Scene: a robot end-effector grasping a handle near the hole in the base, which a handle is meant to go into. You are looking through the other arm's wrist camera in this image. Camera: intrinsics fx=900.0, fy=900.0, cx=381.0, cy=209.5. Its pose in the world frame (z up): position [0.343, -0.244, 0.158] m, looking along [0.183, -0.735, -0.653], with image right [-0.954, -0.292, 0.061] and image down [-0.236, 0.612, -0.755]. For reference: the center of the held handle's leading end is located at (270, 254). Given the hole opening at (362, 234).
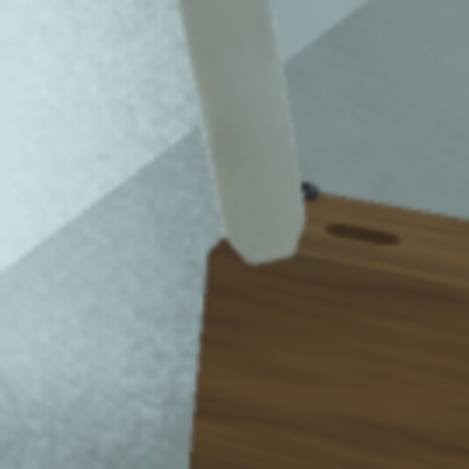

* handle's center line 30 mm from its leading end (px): (225, 4)
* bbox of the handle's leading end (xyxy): [246, 246, 294, 263]
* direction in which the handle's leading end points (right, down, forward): [0.09, 0.88, 0.47]
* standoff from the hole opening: 3 mm
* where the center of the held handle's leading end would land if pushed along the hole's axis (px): (267, 278)
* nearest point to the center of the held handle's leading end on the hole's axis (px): (365, 214)
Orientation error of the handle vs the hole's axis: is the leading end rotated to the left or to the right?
right
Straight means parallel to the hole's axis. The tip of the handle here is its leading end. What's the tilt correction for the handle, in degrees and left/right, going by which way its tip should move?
14° left
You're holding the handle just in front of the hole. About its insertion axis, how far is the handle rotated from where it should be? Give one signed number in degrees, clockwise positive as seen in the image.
-26°
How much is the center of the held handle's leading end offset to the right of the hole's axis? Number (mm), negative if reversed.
-11
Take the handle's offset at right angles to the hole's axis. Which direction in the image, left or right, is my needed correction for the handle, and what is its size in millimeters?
Right, 11 mm
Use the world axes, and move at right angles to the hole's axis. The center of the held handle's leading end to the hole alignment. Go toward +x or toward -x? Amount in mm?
-x, 6 mm
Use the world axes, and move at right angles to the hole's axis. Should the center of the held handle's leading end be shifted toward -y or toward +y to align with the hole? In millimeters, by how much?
-y, 21 mm
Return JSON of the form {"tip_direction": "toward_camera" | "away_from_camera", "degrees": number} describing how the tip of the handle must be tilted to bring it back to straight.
{"tip_direction": "toward_camera", "degrees": 11}
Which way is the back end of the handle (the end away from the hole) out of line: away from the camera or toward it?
Toward it
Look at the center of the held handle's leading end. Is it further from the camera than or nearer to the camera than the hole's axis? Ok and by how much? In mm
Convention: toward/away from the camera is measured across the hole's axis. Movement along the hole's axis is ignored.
nearer, 20 mm
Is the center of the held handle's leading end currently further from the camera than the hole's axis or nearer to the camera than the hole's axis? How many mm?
nearer, 20 mm
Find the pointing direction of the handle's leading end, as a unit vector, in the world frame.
[-0.21, 0.16, -0.96]
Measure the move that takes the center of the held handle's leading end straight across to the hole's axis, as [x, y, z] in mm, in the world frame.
[-5.7, -20.8, -8.9]
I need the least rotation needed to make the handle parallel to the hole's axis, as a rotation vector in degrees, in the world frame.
[14, -9, -5]
